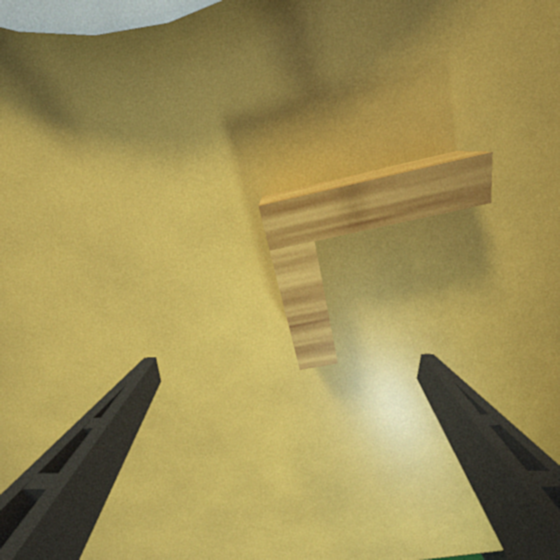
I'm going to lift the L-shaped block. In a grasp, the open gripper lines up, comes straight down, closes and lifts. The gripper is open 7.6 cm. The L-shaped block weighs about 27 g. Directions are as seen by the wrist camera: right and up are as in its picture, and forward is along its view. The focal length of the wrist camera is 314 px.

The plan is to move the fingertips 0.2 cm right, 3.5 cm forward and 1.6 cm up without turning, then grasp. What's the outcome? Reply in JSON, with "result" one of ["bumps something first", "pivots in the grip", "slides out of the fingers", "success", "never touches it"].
{"result": "success"}
